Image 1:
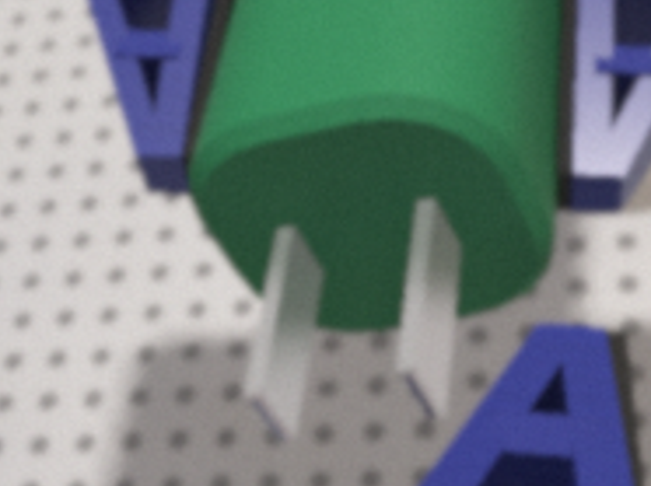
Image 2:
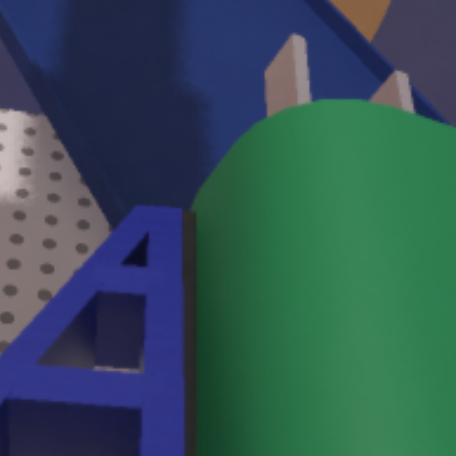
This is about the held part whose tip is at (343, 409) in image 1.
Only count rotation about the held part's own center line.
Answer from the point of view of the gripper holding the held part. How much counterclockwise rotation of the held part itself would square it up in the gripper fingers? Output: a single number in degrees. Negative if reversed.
19

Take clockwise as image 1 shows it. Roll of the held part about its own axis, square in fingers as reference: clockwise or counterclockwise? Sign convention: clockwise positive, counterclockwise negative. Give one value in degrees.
-19
